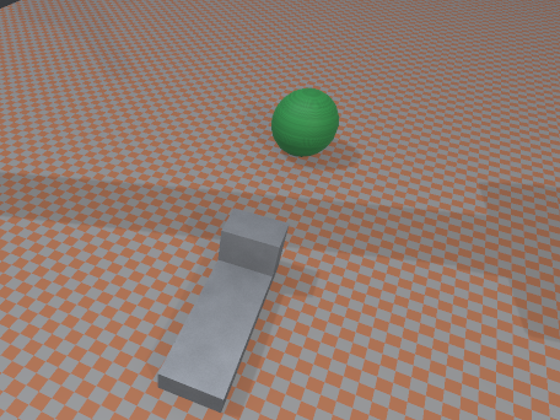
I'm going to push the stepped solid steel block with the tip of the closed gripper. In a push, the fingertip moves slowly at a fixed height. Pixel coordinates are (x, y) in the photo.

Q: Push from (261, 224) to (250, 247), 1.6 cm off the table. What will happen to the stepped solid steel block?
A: It slides along with almost no turn.
